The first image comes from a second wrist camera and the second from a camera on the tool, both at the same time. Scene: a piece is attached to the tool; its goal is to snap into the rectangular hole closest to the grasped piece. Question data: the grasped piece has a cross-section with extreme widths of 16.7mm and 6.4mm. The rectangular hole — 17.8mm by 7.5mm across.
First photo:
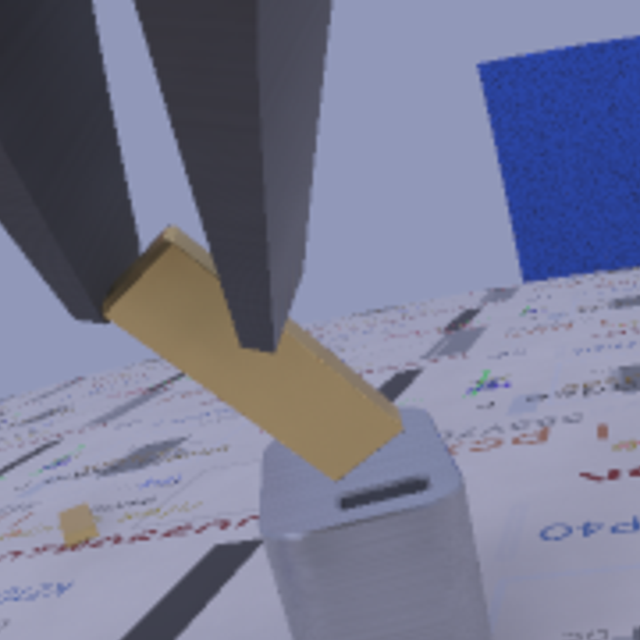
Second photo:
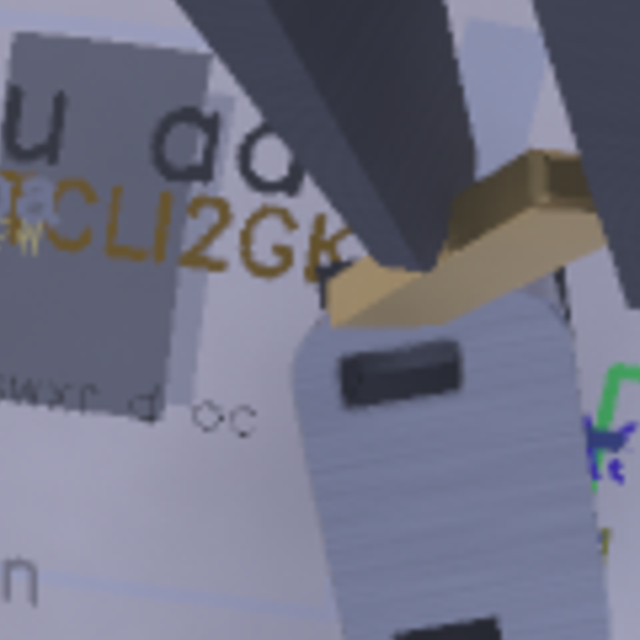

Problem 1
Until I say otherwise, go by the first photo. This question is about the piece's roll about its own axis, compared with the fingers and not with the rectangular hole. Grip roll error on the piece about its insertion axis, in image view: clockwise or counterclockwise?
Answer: counterclockwise
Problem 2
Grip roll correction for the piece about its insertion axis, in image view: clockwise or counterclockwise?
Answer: clockwise
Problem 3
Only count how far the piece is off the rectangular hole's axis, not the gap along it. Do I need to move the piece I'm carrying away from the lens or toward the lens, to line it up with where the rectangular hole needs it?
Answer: I need to move it away from the lens.
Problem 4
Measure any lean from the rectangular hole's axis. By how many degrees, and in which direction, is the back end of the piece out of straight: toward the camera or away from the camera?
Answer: 20°, toward the camera
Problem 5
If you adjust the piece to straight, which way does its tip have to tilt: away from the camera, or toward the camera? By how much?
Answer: Toward the camera, 20 degrees
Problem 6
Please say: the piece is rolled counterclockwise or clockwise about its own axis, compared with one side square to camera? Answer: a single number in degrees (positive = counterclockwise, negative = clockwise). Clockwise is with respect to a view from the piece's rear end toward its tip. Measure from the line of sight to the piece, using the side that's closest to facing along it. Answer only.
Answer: -24
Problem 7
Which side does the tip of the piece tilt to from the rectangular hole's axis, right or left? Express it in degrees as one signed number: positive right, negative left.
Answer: 32
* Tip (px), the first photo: x=370, y=447
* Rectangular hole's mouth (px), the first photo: x=383, y=491
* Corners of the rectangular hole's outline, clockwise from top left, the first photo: x=338, y=495, x=423, y=474, x=429, y=488, x=340, y=509
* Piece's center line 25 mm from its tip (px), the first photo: x=270, y=370
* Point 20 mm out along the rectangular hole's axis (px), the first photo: x=361, y=398
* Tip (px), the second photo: x=382, y=306
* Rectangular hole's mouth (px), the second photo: x=399, y=376
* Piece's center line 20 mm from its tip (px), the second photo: x=450, y=266
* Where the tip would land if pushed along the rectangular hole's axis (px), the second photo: x=391, y=290
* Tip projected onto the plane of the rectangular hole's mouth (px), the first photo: x=386, y=517
